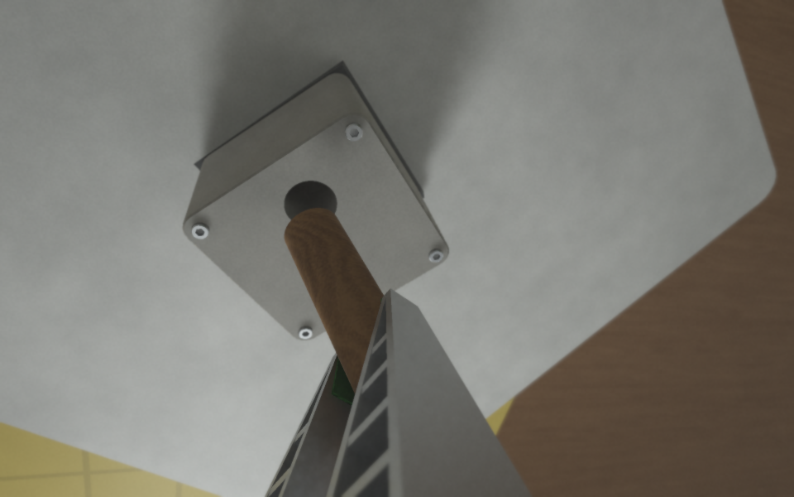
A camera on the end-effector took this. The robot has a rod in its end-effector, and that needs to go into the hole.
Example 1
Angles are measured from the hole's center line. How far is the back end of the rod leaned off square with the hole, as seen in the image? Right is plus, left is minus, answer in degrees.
15°

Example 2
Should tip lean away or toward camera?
away

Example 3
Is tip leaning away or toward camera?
toward

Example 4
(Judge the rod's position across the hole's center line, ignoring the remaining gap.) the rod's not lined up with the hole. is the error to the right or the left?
to the left

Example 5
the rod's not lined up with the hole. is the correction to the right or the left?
to the right
